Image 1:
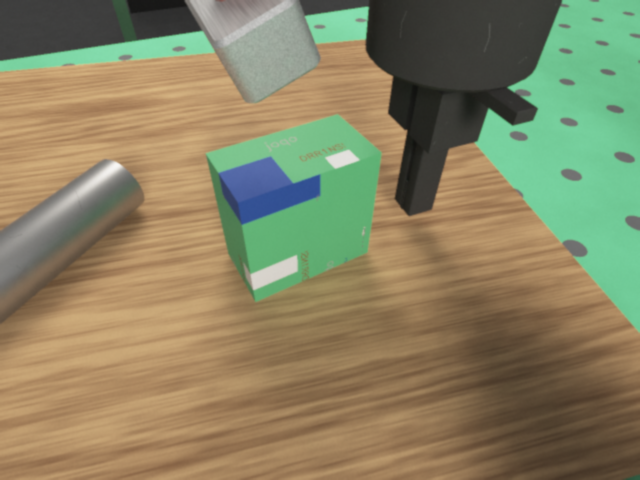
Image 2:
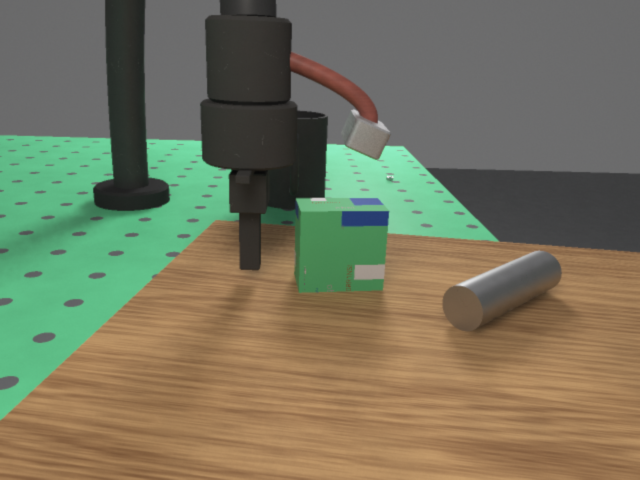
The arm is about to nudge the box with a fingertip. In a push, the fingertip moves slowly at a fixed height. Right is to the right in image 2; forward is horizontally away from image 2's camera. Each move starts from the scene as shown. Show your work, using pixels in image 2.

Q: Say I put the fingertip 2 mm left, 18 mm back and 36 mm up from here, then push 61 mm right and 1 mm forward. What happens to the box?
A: Center of mass: (339, 244)
Path: (245, 232) to (321, 235)
Looking along the push, its line passes 18 mm right of the center of mass.
Pushing on the right turns it counterclockwise.
Answer: It slides, and turns counterclockwise by about 10° (seen from above).

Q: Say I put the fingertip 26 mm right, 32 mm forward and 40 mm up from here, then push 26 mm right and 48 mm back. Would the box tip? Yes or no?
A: Center of mass: (339, 244)
Path: (284, 212) to (313, 230)
The push is 52 mm up, and the edge of the base is 32 mm past the center of mass.
Tipping takes table friction over about 0.6, and most tables have less.
Answer: No
